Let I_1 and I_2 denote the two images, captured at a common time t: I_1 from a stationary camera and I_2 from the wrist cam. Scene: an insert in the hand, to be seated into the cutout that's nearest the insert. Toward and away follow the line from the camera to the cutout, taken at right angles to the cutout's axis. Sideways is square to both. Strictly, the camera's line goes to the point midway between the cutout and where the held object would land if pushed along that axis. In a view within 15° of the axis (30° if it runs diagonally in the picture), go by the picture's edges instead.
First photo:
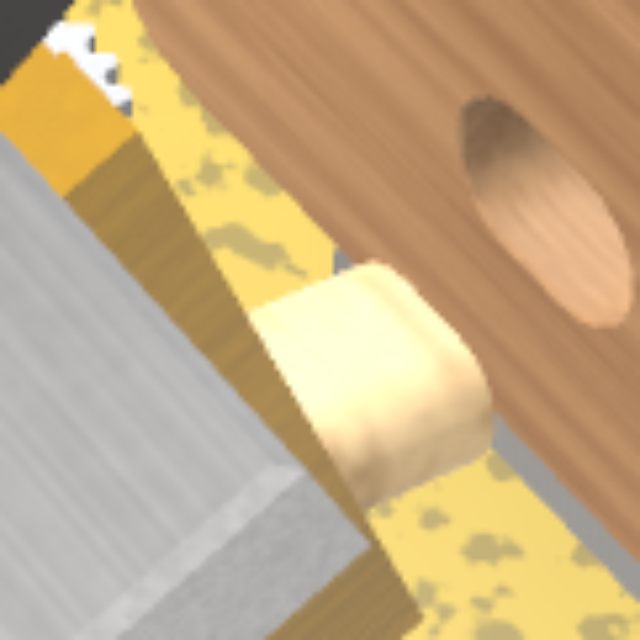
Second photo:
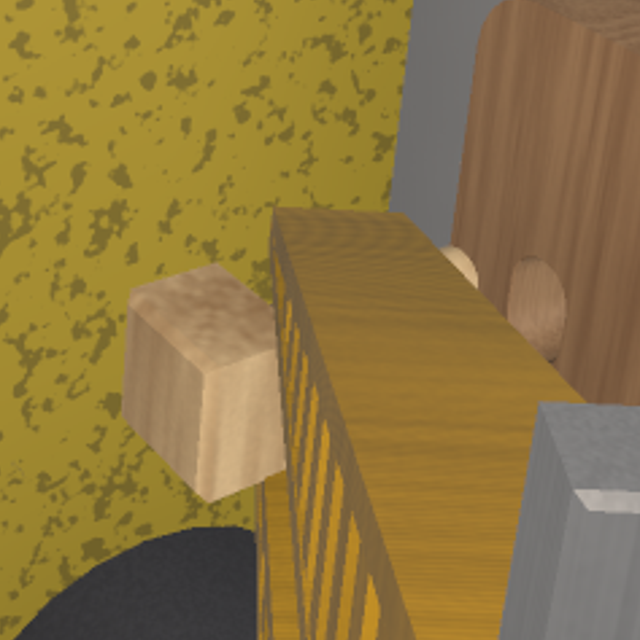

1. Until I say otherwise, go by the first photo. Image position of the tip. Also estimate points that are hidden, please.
(419, 361)
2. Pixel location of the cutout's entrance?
(542, 212)
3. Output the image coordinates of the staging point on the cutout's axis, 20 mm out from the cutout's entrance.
(184, 396)
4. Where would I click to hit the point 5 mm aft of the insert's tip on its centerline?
(333, 399)
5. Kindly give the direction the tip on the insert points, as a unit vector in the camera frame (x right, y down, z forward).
[0.84, -0.33, 0.43]
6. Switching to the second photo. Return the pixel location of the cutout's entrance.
(535, 311)
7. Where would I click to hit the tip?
(453, 292)
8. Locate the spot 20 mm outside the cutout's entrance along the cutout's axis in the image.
(387, 352)
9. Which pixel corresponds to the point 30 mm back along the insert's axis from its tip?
(239, 368)
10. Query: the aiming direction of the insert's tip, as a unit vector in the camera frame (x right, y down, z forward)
[0.83, -0.14, 0.54]
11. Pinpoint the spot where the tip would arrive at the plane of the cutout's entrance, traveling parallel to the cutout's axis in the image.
(497, 280)
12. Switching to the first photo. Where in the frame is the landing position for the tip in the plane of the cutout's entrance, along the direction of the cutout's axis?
(525, 306)
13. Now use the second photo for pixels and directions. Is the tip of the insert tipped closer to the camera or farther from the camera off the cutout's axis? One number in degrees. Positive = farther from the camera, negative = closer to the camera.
5
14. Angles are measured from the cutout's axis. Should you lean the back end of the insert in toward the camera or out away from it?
away
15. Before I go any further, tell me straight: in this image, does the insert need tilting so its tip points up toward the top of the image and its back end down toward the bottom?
No
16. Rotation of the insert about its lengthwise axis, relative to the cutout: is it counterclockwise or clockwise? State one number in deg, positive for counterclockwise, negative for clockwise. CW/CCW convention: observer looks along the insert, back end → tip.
0
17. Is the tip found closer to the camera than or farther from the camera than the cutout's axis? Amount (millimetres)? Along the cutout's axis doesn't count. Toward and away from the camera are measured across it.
Farther, 5.1 mm
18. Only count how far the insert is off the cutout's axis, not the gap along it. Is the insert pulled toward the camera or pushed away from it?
pushed
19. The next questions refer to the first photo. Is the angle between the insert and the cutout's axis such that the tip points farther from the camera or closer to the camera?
Farther
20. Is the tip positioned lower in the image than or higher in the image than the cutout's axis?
Lower
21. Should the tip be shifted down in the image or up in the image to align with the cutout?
Up
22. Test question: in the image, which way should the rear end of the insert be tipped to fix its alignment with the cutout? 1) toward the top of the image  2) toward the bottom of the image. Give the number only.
2
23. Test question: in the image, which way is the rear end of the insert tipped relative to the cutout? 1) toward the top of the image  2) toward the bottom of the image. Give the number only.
1
